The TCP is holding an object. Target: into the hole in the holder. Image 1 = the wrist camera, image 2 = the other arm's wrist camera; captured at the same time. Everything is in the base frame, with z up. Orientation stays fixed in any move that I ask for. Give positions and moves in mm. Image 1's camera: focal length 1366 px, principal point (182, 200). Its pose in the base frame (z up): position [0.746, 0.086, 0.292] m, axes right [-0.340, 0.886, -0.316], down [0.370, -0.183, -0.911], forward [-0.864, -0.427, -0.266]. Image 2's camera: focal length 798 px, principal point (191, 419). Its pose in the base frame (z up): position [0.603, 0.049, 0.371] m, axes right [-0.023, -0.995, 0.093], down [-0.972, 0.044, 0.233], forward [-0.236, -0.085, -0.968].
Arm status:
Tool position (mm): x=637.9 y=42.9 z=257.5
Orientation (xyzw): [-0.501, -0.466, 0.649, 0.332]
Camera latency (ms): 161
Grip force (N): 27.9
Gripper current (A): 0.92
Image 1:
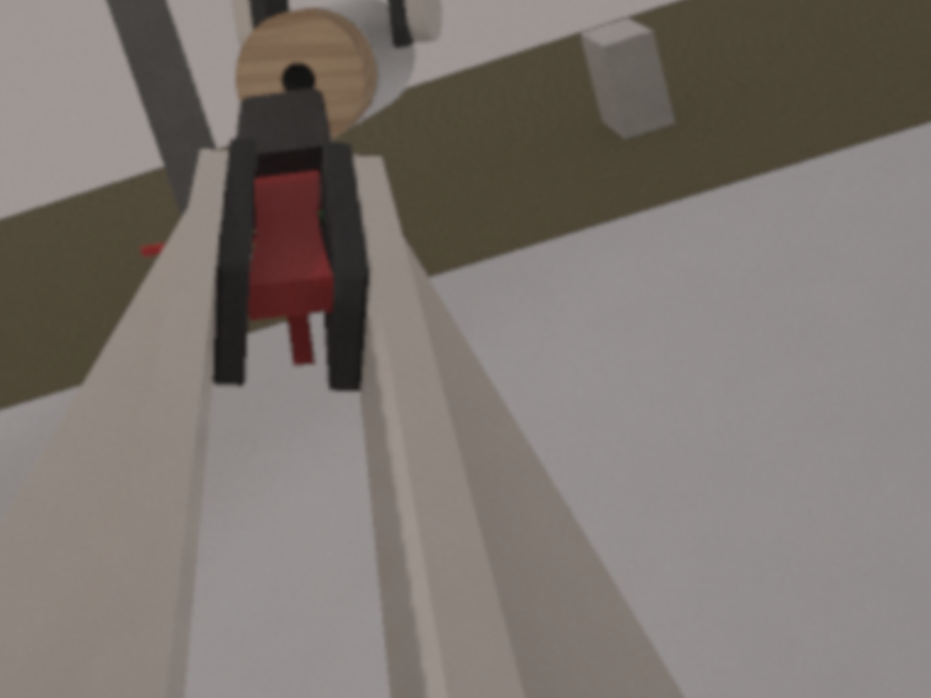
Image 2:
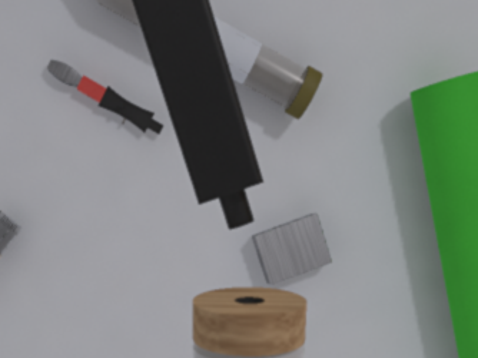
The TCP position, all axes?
x=637.9 y=42.9 z=257.5
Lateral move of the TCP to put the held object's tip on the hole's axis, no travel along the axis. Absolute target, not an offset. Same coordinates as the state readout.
x=637.4 y=42.0 z=260.3
